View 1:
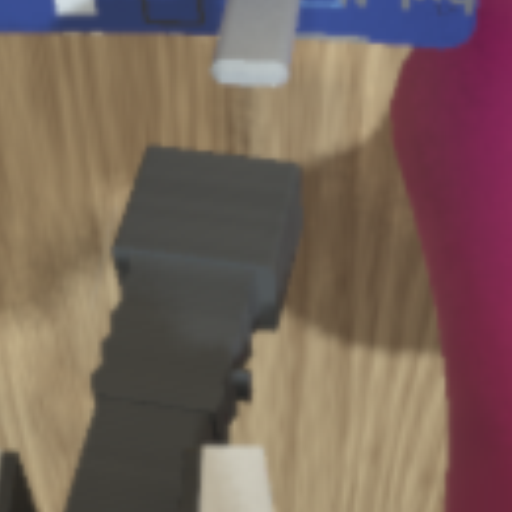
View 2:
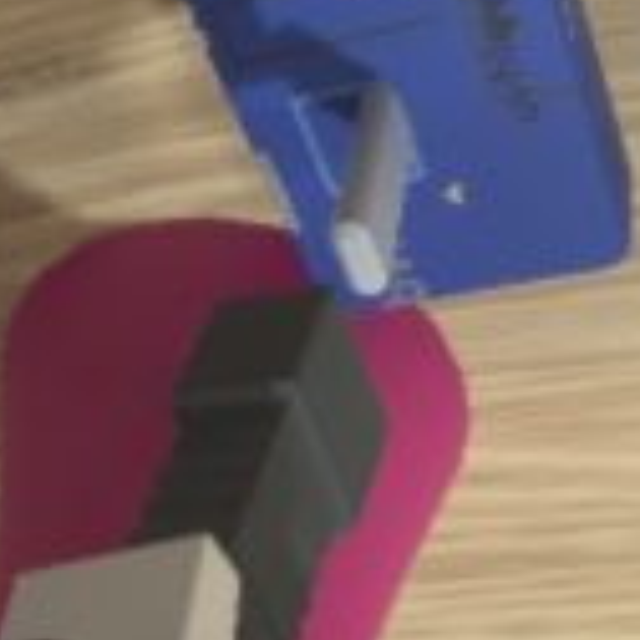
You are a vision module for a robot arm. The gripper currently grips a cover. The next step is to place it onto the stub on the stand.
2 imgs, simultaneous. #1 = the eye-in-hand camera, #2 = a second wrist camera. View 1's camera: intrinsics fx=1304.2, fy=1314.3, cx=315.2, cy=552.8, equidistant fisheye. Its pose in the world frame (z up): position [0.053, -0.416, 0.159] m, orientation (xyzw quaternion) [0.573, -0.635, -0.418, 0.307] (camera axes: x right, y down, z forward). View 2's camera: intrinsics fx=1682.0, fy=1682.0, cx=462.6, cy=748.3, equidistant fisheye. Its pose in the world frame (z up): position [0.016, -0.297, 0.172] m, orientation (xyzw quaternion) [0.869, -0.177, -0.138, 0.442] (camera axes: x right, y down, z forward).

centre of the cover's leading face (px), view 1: (226, 186)
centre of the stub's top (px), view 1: (248, 78)
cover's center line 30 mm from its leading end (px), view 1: (161, 414)
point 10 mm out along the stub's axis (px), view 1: (238, 136)
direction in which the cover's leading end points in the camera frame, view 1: [0.18, -0.90, 0.40]
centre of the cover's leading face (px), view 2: (304, 365)
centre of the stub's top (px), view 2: (357, 264)
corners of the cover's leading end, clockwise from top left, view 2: (211, 299), (335, 279), (394, 430), (277, 444)
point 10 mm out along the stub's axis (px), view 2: (344, 330)
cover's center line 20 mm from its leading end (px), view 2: (247, 509)
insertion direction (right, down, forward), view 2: [0.08, -0.82, 0.57]
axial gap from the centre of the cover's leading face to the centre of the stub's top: 15 mm
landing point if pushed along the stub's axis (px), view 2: (327, 263)
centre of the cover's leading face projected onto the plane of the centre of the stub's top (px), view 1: (242, 95)

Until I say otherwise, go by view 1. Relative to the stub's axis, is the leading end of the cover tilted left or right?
right

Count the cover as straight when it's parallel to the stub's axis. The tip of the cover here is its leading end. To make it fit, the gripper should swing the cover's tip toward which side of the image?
Left

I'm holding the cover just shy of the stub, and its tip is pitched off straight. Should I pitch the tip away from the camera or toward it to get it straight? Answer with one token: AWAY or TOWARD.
AWAY

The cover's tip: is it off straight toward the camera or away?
Toward, by 5°.

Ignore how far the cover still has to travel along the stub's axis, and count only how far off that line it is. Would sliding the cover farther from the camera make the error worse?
Yes

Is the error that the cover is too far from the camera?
Yes

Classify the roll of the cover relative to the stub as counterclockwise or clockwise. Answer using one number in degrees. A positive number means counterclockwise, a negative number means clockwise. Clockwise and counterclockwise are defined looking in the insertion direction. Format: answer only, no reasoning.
0

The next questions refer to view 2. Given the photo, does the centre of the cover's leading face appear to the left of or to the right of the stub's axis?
left

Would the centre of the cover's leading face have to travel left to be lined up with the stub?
no
